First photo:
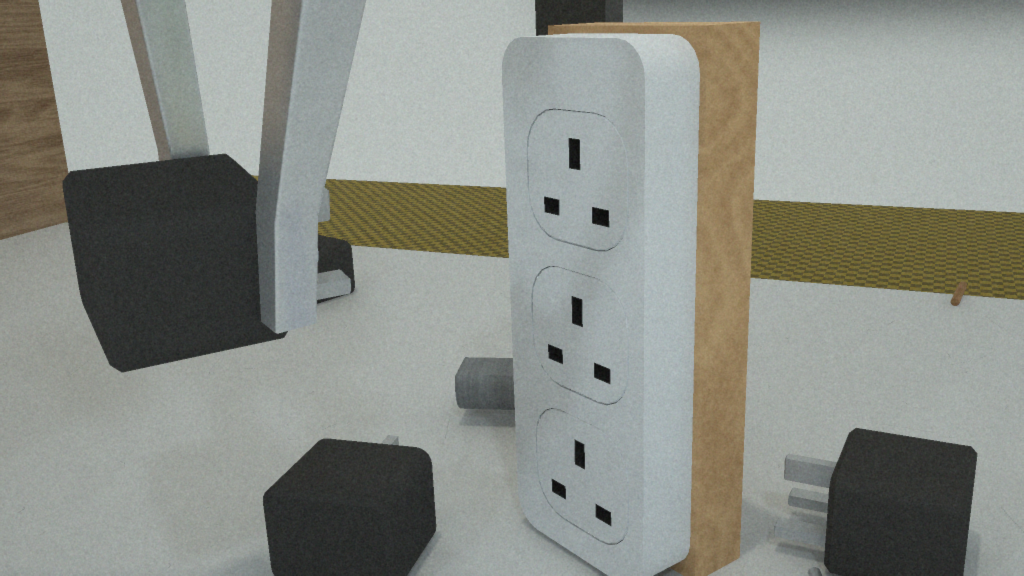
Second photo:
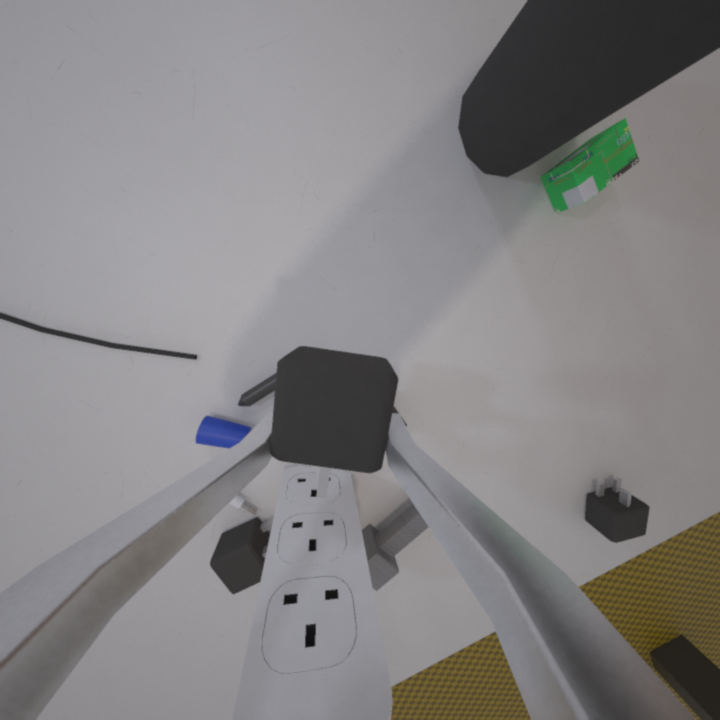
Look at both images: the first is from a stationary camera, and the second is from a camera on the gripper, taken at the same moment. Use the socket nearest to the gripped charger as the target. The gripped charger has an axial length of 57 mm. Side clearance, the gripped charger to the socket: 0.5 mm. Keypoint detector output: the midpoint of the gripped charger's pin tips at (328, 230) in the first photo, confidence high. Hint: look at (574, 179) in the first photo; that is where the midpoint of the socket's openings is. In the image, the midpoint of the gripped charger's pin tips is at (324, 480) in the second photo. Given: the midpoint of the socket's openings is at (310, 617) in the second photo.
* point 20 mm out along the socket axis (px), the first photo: (520, 189)
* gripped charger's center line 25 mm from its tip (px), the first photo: (230, 246)
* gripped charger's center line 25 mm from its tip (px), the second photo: (331, 430)
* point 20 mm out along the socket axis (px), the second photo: (311, 586)
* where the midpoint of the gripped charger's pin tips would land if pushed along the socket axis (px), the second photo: (322, 609)
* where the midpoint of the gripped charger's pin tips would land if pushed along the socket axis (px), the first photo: (562, 186)
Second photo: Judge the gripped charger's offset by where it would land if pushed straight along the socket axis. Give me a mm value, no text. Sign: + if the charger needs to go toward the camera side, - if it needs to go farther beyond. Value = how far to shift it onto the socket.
3.0
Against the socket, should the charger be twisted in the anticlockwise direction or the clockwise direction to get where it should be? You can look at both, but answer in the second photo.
anticlockwise
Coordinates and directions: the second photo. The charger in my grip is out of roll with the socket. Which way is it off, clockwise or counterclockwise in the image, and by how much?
Clockwise, by 8°.
